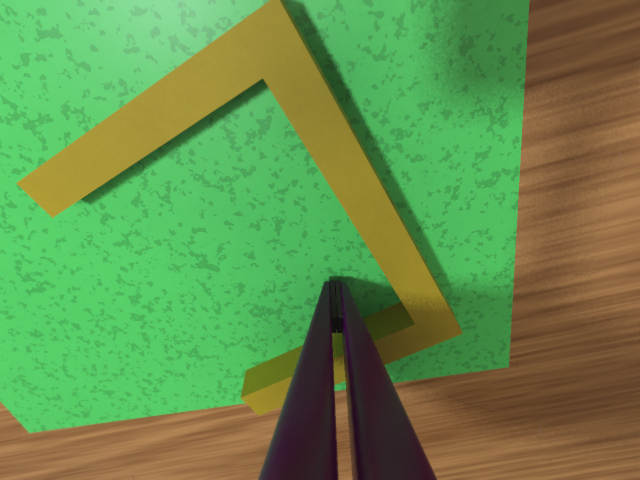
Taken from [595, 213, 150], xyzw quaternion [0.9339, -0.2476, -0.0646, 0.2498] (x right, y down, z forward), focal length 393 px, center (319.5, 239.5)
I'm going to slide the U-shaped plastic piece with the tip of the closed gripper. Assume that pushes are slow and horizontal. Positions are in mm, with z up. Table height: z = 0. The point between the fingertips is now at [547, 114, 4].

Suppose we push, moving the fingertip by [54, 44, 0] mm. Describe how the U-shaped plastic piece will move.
It slides, and turns counterclockwise by about 20° (seen from above).
